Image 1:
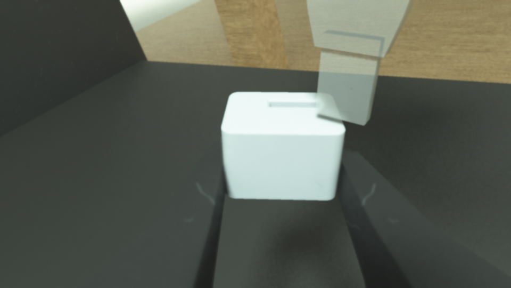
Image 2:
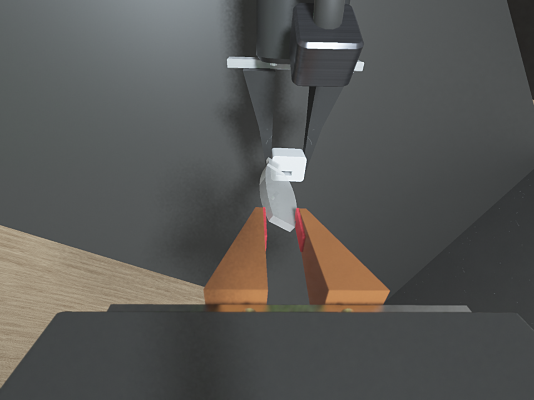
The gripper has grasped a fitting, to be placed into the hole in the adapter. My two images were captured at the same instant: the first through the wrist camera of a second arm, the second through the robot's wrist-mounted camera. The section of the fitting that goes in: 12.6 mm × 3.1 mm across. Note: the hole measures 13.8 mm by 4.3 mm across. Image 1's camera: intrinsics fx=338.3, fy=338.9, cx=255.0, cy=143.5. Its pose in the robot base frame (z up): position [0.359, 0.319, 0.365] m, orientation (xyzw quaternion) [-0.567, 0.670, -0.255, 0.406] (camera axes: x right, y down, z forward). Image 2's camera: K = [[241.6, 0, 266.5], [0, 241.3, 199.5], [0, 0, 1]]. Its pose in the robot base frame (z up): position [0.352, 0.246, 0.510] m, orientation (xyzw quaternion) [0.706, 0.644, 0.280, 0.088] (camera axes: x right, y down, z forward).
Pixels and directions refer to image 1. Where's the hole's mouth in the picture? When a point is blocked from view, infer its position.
[294, 103]
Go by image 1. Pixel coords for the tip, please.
[341, 116]
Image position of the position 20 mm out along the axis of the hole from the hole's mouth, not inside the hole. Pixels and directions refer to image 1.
[298, 28]
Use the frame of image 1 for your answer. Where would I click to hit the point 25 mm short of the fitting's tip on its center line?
[357, 8]
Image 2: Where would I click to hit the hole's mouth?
[284, 173]
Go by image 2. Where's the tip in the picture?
[273, 162]
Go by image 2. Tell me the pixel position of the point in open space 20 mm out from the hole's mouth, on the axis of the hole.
[286, 184]
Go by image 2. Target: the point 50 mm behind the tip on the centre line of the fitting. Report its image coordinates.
[277, 191]
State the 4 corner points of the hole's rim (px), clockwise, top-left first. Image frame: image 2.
[276, 171], [291, 171], [291, 176], [276, 175]
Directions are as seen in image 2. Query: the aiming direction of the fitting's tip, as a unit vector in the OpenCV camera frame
[-0.03, -0.54, 0.84]
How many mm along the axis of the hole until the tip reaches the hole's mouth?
2 mm
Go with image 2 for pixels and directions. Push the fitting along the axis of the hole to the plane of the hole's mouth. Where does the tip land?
[273, 161]
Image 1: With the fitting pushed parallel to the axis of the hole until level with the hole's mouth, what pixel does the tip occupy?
[340, 123]
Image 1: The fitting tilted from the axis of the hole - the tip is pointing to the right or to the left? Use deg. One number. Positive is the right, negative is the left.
0
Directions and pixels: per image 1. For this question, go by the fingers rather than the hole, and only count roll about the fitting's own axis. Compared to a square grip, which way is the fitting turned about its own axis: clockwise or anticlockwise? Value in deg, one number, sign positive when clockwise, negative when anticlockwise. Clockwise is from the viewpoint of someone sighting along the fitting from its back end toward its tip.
31
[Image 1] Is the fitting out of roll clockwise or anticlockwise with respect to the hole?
Clockwise
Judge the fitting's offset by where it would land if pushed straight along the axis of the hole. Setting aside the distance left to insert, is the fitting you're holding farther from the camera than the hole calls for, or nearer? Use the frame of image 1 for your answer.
Nearer
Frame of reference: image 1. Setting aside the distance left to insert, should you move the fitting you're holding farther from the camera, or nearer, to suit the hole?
Farther
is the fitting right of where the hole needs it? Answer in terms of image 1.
yes
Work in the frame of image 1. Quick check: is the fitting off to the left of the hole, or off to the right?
It's off to the right.
